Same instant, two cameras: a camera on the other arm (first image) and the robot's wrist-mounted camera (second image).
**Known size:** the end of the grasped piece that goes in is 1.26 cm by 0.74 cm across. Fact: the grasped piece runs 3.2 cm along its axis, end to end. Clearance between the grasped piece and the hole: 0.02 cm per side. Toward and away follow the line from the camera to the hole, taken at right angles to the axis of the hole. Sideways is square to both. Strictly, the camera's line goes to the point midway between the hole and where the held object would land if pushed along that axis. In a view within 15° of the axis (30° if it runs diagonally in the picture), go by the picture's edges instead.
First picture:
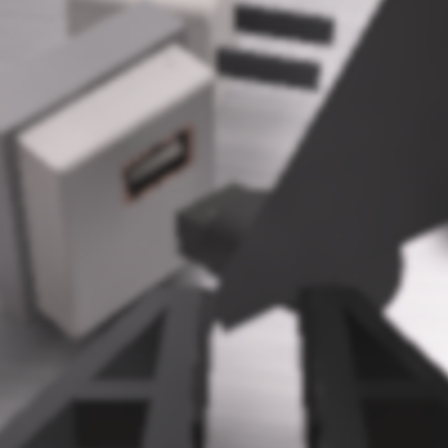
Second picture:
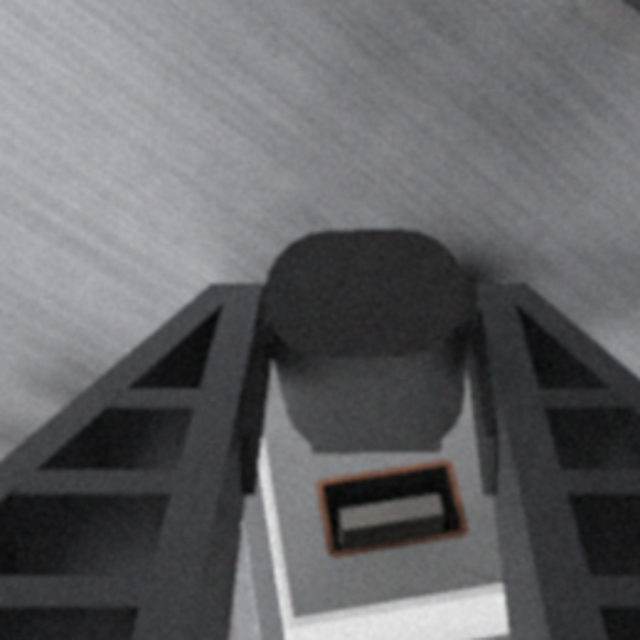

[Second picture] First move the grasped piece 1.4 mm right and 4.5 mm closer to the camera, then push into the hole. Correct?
Not yet. Swing the grasped piece's rear end 15° farther from the camera, pivoting on its tip. Turn it 10° counterclockwise, as seen from its rear end. Then make that move, and slide it straight in.
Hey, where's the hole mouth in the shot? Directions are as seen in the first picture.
(158, 164)
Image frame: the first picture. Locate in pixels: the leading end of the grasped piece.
(204, 217)
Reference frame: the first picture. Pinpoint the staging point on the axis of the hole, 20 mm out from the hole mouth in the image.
(251, 235)
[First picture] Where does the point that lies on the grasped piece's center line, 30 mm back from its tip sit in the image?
(360, 284)
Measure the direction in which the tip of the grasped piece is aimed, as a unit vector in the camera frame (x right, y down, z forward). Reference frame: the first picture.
[-0.73, -0.27, 0.63]
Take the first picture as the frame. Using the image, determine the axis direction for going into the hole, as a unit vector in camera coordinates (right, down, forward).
[-0.70, -0.50, 0.52]
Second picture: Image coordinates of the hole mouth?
(391, 507)
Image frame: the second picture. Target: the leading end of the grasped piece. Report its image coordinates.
(376, 417)
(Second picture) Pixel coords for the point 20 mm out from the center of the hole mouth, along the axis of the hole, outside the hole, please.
(392, 394)
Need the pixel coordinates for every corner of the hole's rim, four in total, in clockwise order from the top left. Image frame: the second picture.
(321, 484), (446, 464), (462, 531), (333, 552)
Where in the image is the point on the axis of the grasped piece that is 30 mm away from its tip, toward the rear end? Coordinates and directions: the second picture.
(365, 299)
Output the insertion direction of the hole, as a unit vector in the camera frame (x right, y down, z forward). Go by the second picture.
[0.01, 0.68, 0.73]
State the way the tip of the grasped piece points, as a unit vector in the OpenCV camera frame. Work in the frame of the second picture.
[0.04, 0.48, 0.88]
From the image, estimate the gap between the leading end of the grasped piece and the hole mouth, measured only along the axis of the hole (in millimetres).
9.4 mm
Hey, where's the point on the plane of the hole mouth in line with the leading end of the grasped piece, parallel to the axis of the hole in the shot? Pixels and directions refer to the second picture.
(377, 468)
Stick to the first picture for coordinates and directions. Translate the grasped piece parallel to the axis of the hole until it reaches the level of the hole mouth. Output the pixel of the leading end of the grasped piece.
(162, 184)
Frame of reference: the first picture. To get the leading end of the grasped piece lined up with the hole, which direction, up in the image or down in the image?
Up
